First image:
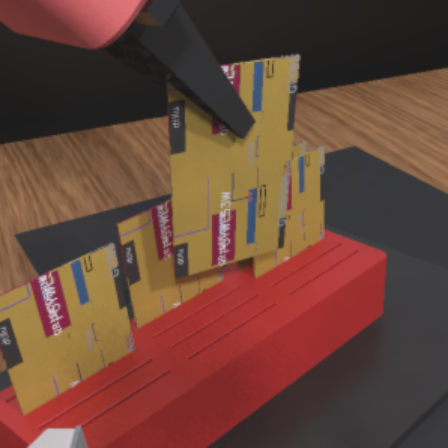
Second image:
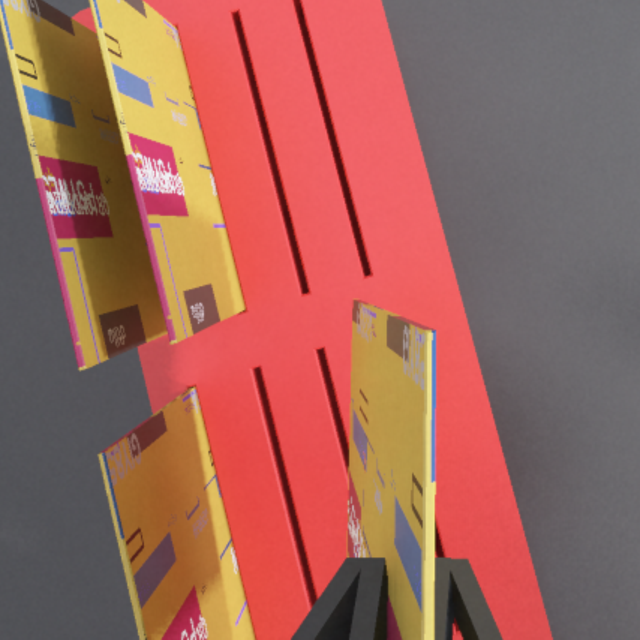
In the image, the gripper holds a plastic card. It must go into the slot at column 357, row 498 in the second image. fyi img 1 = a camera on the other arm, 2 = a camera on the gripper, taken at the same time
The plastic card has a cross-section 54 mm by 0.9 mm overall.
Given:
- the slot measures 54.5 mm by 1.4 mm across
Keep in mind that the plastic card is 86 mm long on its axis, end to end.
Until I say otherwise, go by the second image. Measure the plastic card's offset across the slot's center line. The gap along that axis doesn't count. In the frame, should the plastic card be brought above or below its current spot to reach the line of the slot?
Below

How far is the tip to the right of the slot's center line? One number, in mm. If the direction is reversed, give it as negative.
0.4

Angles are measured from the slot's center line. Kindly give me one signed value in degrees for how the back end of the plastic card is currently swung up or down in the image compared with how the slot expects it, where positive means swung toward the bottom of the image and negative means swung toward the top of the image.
-2°

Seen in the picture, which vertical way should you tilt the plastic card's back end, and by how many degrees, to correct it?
Down, 2°

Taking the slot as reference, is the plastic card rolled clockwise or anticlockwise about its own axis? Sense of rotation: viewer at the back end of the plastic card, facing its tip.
Clockwise

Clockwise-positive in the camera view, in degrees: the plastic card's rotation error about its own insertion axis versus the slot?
16°
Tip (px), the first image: (231, 262)
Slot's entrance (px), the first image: (216, 319)
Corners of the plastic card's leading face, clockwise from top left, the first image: (177, 277), (279, 247), (281, 248), (178, 278)
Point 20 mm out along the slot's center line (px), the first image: (212, 282)
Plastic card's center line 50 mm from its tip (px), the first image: (233, 156)
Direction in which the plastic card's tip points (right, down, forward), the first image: [-0.07, 0.76, 0.65]
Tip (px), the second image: (351, 478)
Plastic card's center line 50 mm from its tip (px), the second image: (380, 573)
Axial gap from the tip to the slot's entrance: 26.7 mm
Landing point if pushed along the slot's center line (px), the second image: (360, 441)
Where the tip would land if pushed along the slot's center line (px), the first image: (235, 313)

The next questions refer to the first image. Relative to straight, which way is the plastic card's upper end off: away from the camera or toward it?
Its upper end is off toward the camera.

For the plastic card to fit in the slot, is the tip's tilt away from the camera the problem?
Yes
